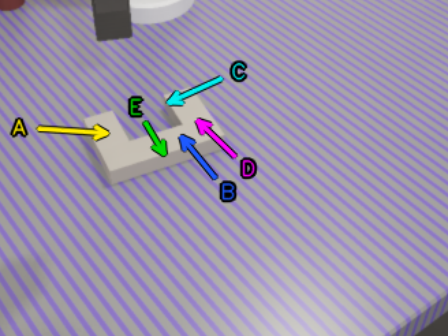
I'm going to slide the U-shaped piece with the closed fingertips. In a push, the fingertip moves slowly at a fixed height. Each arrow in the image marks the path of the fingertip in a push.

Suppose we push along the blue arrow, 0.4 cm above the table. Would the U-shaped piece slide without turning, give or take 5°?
No.
